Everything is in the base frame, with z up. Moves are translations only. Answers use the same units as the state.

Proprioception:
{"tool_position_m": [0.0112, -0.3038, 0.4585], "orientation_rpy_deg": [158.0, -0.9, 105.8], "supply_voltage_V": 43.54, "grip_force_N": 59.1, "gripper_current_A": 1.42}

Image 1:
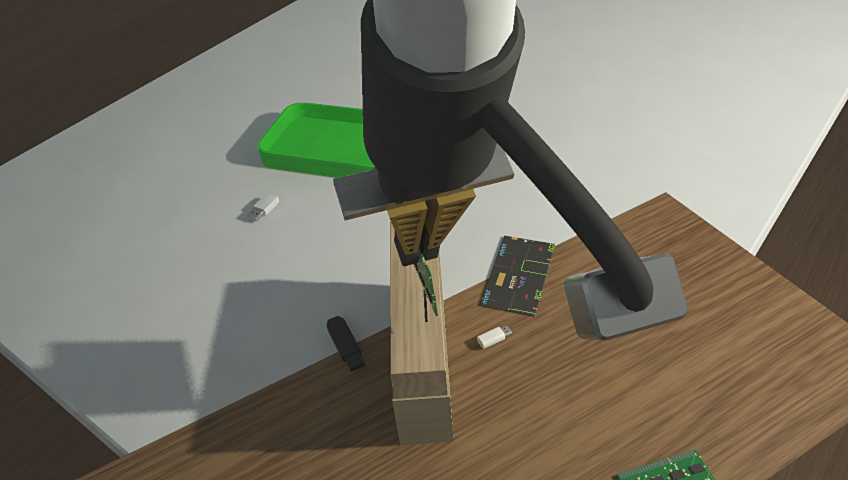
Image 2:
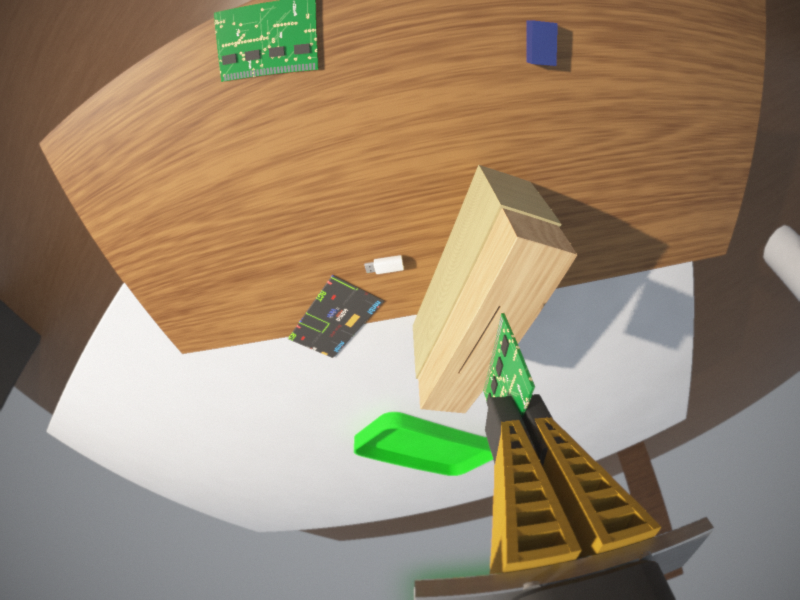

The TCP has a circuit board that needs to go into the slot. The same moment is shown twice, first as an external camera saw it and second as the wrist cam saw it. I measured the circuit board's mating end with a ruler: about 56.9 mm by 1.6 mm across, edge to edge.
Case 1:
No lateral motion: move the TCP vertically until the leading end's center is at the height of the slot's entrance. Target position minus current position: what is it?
[0.0000, 0.0000, -0.0172]
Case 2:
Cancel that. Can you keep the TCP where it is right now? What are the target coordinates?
[0.0112, -0.3038, 0.4585]
